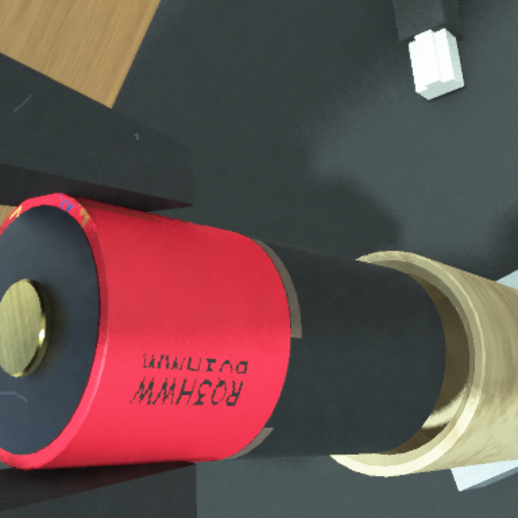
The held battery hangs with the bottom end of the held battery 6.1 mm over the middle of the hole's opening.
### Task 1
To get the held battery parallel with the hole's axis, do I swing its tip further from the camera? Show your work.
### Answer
Tip at [372, 359]
50 mm back along its center line: [113, 336]
If it were straight, that would be at [156, 336]
The difference has a component of 47.0 px further from the camera
At about 5.7 px/mm, that's 47.0 / 5.7 = 8.2 mm
Its tail end leans asin(8.2 / 50) = 9° that way, so its tip points nearer to the camera
Final answer: yes
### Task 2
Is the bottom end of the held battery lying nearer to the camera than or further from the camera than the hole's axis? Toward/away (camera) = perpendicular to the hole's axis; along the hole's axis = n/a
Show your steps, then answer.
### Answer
Tip at [372, 359], hole at [381, 362]
Gap along the axis ≈ 6.1 mm
Pushed straight in, it lands at [390, 361]
Its miss has a component of 8.6 px nearer to the camera
Scale that way ≈ 4.64 px/mm
Offset = 8.6 / 4.64 = 1.9 mm
Final answer: nearer
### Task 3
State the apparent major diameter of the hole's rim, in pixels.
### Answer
184 px
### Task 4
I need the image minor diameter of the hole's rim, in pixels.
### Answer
157 px
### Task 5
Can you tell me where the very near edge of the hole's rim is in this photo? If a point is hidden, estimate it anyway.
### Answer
[464, 370]
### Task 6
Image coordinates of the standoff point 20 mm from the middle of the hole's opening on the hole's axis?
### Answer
[317, 355]
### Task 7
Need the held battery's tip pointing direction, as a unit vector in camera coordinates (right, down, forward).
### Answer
[0.58, 0.10, 0.81]
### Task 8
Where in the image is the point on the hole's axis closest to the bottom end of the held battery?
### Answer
[363, 360]
